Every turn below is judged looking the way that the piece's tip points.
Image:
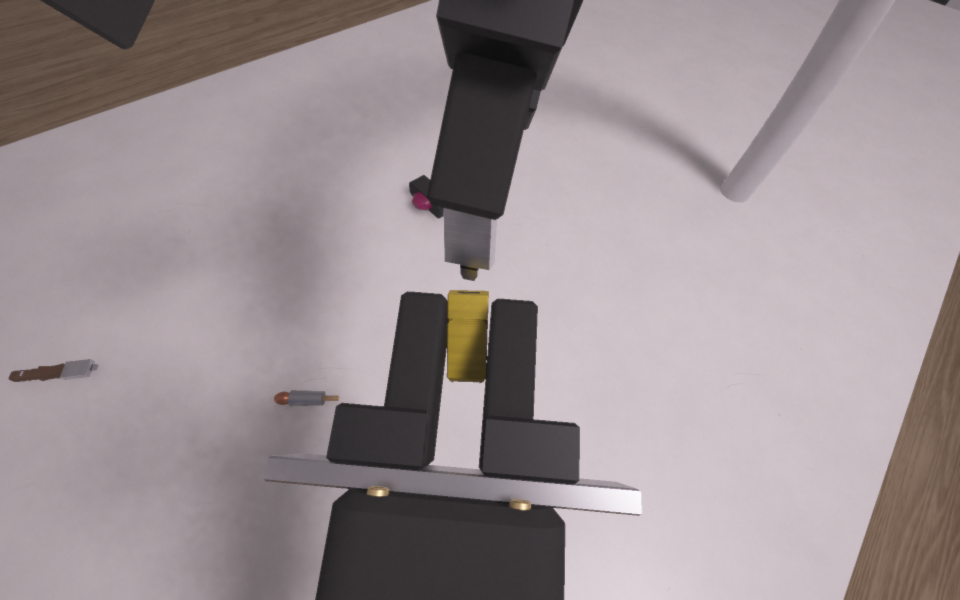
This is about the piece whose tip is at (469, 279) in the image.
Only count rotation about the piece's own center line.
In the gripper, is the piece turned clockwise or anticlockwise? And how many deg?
Clockwise, 18°
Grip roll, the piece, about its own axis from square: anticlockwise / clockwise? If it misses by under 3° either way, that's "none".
Clockwise
